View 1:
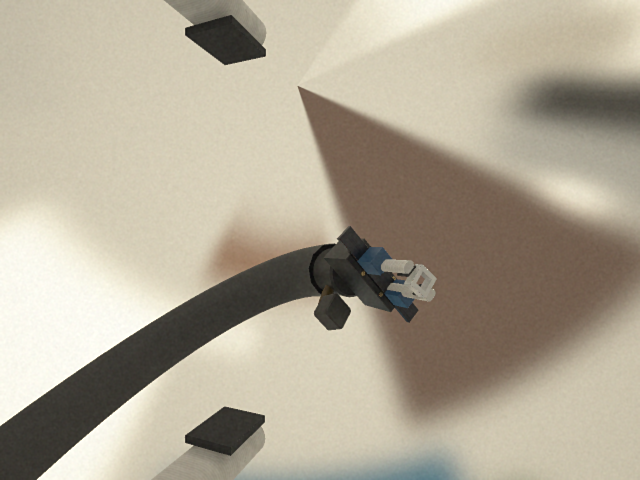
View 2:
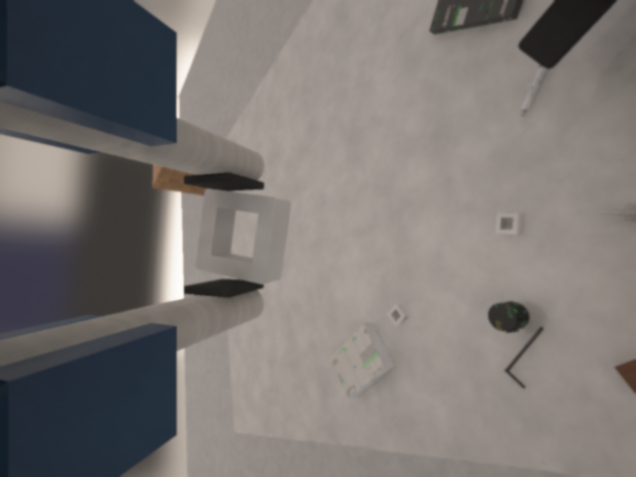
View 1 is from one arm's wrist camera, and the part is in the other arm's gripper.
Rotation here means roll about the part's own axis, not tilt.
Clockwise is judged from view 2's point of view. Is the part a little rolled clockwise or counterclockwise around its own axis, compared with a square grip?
clockwise

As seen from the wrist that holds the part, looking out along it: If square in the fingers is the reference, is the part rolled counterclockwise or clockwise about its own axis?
clockwise

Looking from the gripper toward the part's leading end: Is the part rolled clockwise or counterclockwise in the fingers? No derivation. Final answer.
clockwise

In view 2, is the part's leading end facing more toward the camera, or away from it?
away

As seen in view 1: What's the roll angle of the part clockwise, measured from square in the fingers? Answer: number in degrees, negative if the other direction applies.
-8
